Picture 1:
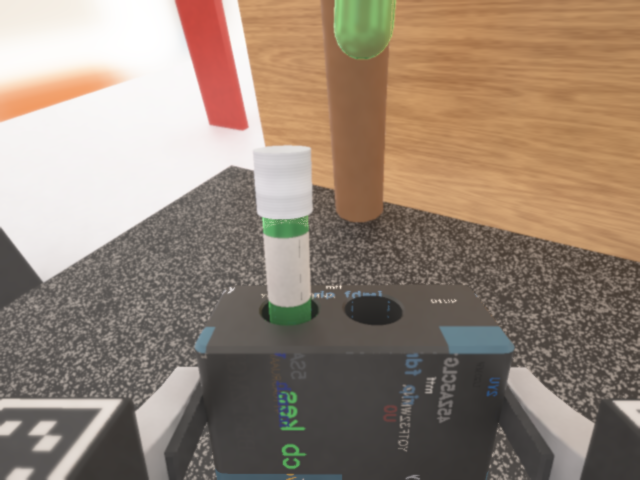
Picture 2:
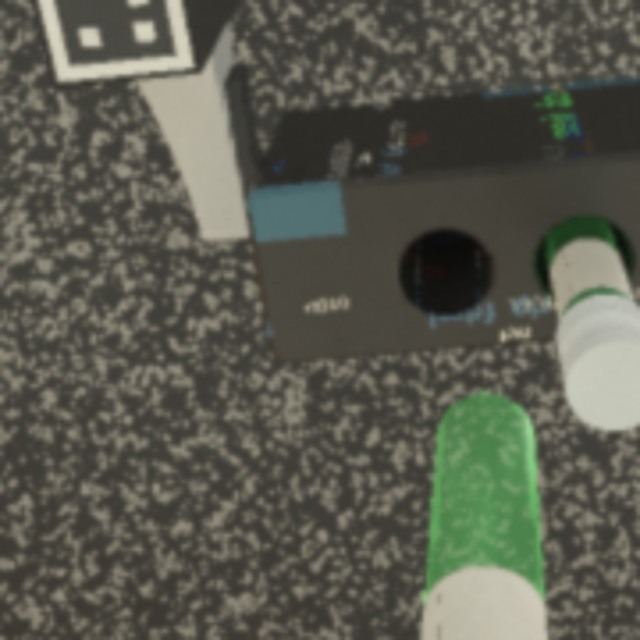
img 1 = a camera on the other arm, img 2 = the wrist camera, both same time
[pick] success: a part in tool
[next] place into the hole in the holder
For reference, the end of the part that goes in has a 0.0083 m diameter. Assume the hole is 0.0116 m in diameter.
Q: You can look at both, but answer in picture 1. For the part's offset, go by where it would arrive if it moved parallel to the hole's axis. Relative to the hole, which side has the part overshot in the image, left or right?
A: Left
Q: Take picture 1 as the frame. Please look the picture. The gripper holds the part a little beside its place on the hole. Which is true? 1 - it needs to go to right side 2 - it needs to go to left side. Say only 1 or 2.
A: 1
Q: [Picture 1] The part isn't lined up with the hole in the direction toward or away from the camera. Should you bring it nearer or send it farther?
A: Farther
